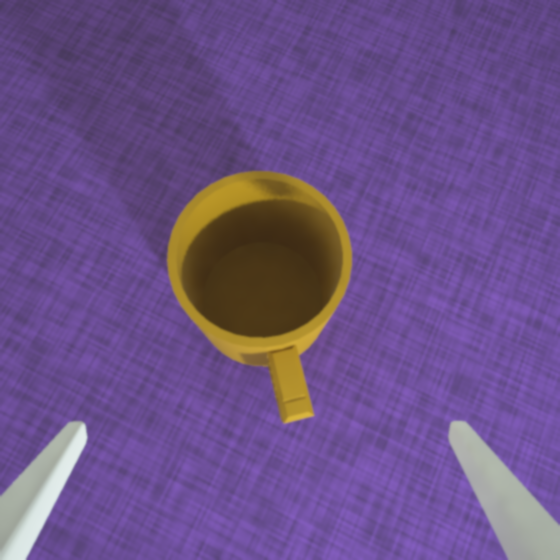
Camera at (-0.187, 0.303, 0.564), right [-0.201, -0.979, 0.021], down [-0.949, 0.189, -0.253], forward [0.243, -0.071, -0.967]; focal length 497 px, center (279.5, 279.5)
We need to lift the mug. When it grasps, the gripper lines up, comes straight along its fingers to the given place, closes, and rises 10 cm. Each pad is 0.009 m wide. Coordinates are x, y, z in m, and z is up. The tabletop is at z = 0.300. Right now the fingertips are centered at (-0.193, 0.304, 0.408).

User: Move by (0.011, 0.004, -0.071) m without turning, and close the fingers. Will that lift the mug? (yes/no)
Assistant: yes

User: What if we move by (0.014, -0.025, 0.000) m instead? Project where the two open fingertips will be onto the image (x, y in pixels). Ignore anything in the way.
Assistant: (164, 368) and (514, 368)

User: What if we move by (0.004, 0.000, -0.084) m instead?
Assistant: (149, 414) and (383, 414)

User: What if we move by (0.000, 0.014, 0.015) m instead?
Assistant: (13, 444) and (419, 443)

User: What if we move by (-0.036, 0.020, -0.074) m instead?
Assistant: (110, 520) and (368, 518)

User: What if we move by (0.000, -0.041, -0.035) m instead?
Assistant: (229, 404) and (519, 404)

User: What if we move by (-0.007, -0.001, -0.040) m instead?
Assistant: (128, 446) and (419, 445)
